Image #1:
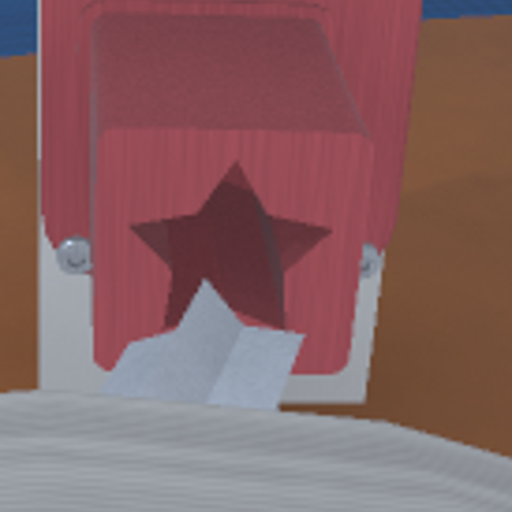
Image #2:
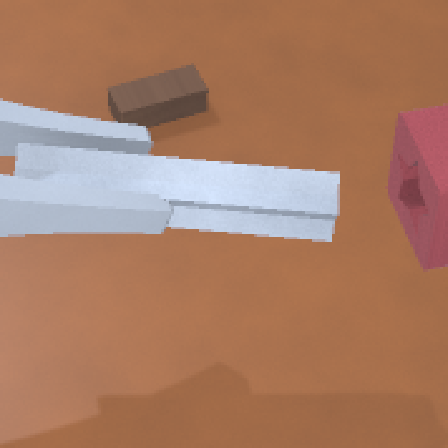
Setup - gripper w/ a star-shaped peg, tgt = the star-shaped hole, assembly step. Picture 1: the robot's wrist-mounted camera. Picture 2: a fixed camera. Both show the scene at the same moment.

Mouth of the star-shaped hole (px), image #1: (229,256)
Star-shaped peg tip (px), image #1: (220,364)
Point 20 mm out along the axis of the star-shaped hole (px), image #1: (244,336)
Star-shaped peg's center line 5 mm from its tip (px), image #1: (210,384)
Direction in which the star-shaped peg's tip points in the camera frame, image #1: [0.30, -0.54, 0.79]
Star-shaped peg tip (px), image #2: (334,204)
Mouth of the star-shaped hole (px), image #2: (411,192)
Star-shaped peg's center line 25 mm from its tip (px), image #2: (249,196)
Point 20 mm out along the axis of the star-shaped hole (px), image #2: (347,204)
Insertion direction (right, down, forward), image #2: [0.96, -0.18, 0.21]
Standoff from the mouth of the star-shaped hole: 23 mm
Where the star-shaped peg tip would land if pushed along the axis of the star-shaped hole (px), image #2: (407,190)
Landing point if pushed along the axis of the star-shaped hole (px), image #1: (205,271)

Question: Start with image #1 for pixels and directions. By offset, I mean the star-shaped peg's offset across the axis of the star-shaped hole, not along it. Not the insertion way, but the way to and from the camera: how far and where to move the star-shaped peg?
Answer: 2 mm closer to the camera

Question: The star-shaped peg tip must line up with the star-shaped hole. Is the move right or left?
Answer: Right

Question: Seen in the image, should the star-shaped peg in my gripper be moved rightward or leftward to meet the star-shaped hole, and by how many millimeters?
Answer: Rightward, 3 mm

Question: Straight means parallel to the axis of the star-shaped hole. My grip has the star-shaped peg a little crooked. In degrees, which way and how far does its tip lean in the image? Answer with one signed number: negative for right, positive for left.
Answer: -15.7°

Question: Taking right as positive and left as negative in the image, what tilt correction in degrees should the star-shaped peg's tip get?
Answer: -15.7°

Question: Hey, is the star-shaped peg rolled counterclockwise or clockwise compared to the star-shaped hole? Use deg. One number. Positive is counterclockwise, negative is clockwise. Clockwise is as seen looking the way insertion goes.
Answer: 12.9

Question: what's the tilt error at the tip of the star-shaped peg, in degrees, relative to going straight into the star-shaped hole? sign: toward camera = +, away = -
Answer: -8.2°

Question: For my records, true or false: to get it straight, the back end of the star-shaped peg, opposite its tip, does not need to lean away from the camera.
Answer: False

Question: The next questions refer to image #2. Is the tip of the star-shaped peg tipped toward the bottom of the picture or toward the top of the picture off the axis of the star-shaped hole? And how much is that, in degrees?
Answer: Down, 16.0°
